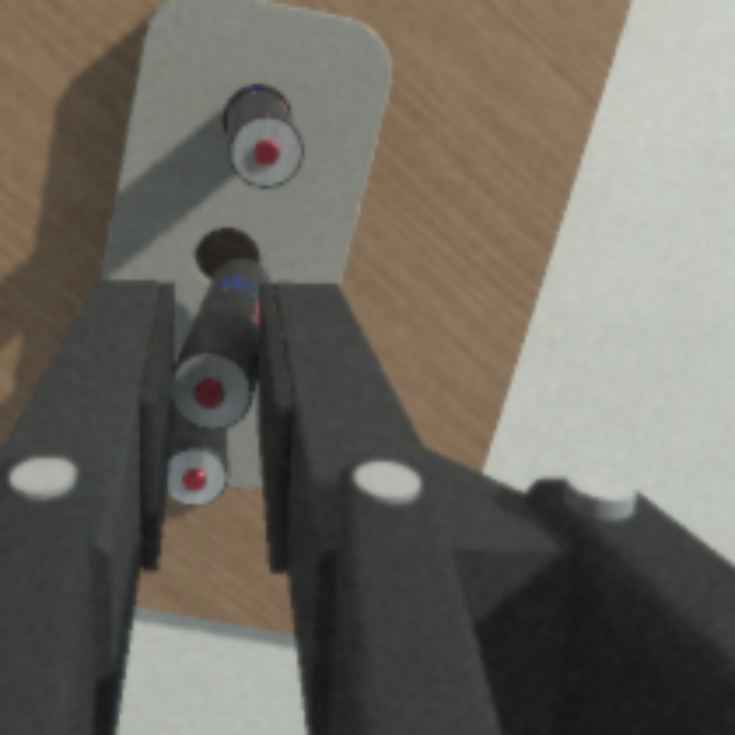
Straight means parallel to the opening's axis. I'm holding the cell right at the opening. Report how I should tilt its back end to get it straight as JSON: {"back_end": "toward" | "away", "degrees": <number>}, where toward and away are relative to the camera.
{"back_end": "away", "degrees": 3}
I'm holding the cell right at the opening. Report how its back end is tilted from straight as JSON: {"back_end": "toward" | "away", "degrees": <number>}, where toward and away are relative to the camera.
{"back_end": "toward", "degrees": 3}
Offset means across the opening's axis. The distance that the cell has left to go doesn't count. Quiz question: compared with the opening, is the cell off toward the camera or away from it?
Away from it
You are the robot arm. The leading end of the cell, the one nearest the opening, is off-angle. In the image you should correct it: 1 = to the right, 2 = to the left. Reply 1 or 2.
2
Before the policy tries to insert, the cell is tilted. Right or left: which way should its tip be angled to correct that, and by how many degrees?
Left, 6 degrees
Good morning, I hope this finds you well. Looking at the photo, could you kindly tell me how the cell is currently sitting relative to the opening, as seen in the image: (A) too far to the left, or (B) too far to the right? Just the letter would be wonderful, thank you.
B
